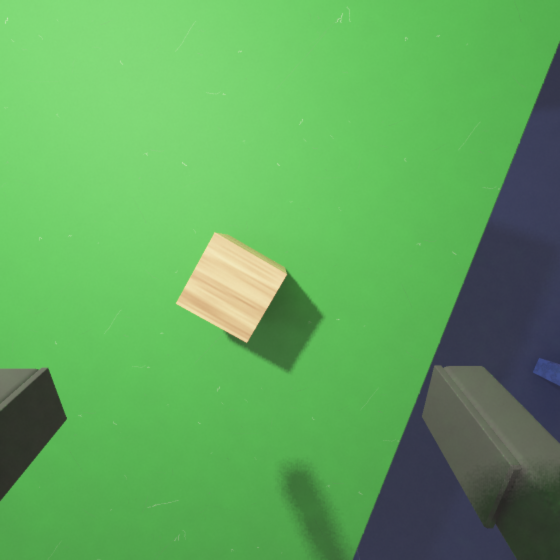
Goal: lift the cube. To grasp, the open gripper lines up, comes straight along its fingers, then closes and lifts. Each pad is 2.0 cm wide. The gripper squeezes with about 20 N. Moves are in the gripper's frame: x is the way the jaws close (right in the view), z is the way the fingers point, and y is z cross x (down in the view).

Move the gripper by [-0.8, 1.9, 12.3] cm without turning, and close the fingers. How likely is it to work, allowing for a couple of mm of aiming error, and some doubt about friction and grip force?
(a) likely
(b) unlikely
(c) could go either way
a
